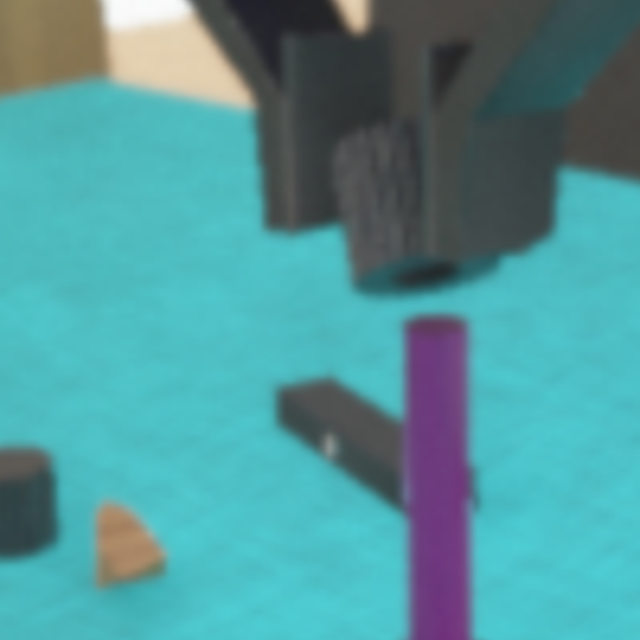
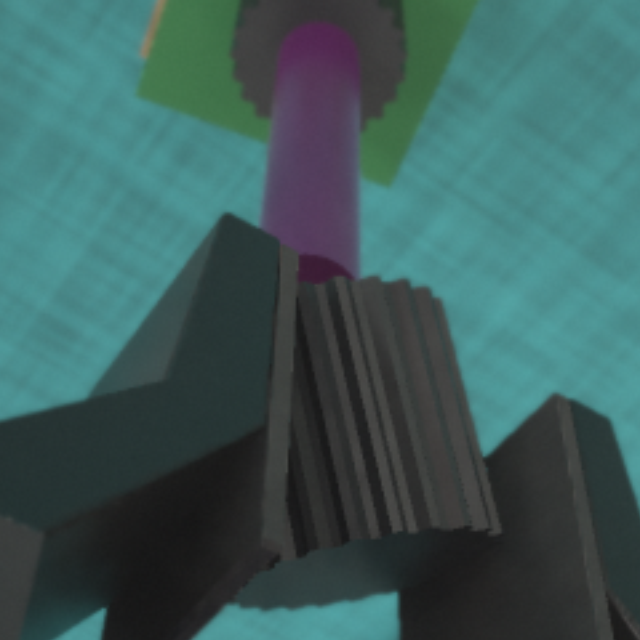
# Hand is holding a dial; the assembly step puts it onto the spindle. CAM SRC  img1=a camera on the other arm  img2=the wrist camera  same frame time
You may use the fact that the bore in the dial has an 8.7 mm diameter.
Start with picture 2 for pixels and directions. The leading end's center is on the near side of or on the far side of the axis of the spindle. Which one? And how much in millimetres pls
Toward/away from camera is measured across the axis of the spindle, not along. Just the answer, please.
1.4 mm to the near side
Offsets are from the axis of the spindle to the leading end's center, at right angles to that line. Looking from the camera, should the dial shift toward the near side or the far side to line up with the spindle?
Far side
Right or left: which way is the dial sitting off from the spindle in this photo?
right
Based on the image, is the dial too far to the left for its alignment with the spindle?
No
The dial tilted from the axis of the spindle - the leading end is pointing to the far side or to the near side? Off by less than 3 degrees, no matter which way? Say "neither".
near side
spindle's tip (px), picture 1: [435, 323]
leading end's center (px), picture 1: [426, 275]
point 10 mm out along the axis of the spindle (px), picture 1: [434, 245]
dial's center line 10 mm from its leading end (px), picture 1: [413, 197]
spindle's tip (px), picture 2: [305, 302]
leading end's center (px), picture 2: [314, 337]
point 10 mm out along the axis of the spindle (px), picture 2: [301, 382]
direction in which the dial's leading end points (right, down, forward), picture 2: [-0.21, -0.91, 0.36]
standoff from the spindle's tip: 6.6 mm
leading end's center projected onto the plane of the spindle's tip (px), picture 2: [316, 287]
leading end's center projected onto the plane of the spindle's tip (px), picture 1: [427, 327]
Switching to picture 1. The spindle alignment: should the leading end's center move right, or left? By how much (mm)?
1.0 mm right
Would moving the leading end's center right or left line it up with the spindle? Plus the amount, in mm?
1.0 mm right
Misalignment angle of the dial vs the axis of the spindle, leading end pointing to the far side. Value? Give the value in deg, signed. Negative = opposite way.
-34
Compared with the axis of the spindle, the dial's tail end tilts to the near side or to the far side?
far side
